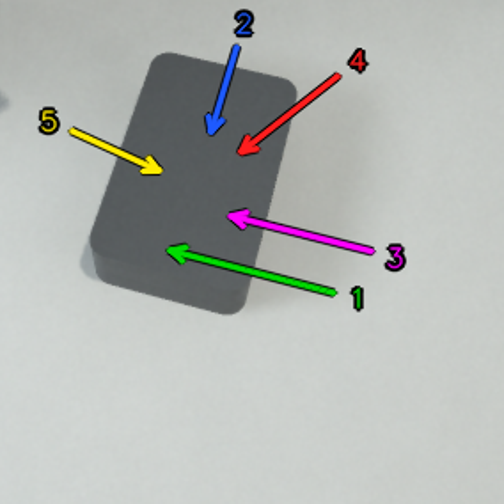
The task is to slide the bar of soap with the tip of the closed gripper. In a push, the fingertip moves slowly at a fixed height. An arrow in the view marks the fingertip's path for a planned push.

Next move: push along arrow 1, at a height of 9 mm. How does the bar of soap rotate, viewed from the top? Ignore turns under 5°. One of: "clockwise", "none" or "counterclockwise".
clockwise
